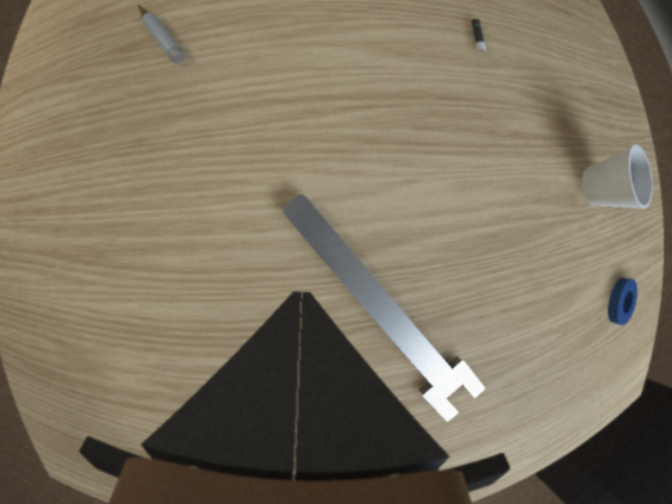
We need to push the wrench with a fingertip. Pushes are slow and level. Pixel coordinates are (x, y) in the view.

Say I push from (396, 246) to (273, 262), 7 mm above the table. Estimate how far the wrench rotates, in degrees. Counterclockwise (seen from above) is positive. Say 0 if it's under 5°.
20

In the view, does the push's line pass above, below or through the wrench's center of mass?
Above it

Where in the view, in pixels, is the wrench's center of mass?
(400, 329)
